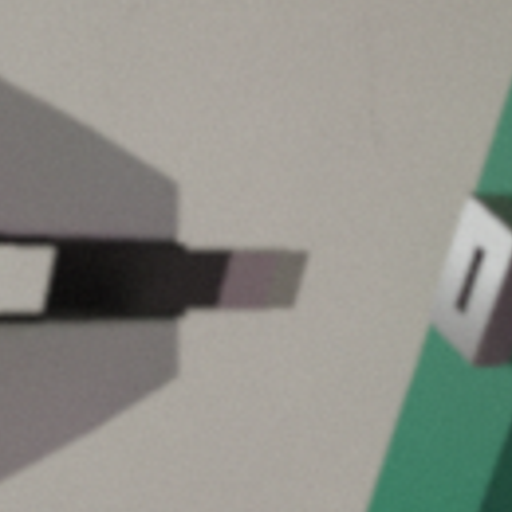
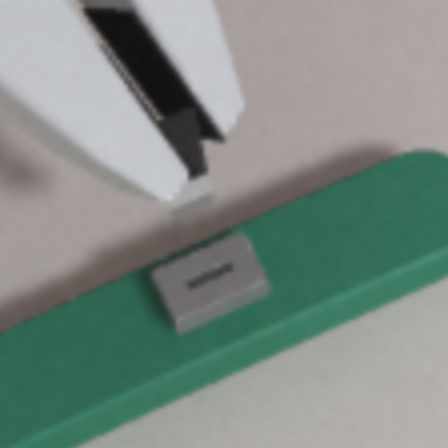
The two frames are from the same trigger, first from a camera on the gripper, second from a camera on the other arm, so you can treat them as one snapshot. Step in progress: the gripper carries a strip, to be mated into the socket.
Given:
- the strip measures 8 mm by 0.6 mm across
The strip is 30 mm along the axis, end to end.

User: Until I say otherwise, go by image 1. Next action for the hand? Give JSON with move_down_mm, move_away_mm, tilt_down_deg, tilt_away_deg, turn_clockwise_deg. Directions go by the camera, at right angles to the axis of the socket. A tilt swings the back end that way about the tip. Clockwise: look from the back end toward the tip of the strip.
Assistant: {"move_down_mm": 0.0, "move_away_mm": -0.1, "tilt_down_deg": 0, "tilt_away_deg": 0, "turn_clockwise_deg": 0}
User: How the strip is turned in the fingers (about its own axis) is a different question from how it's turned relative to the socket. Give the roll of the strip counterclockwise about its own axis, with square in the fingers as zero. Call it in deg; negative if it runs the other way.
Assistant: -30
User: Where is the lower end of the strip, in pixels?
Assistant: x=300, y=279
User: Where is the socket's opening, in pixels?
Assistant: x=470, y=280
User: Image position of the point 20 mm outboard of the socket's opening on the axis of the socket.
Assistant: x=337, y=279
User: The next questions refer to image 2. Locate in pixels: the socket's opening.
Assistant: x=208, y=275
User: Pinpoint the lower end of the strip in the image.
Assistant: x=193, y=210
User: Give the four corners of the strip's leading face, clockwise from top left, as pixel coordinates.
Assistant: x=172, y=218, x=213, y=200, x=215, y=202, x=173, y=221
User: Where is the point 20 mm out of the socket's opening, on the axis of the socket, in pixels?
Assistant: x=196, y=224
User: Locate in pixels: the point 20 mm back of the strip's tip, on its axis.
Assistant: x=179, y=150
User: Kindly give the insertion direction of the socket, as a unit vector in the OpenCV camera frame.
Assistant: [0.01, 0.33, 0.95]
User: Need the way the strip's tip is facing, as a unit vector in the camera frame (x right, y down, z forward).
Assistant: [0.01, 0.33, 0.95]
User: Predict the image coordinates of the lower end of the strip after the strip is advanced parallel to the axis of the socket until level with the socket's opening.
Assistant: x=209, y=275
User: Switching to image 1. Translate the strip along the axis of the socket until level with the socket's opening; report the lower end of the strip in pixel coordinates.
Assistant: x=469, y=280
